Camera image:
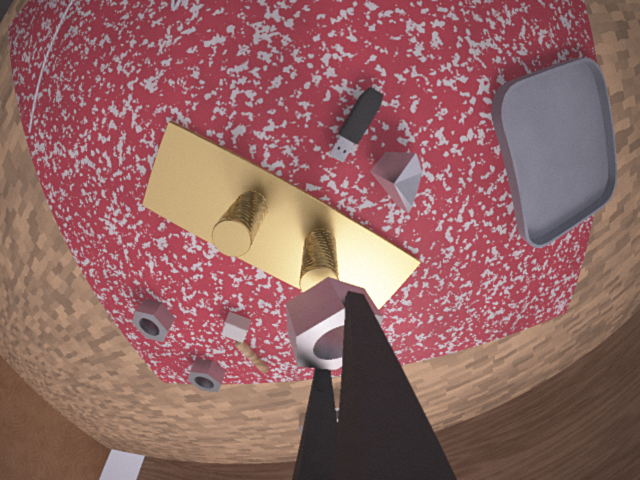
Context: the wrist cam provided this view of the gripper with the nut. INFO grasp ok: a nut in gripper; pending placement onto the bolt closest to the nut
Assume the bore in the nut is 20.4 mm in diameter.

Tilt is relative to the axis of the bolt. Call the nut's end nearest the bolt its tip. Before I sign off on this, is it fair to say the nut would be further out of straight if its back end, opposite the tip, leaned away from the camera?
Yes

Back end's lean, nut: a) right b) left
a

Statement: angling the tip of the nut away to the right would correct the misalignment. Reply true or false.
true

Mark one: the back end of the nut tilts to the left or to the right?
right

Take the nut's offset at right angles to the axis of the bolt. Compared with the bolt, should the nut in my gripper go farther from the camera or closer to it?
It should go farther from the camera.

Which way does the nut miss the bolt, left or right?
right

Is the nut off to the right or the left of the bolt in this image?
The right
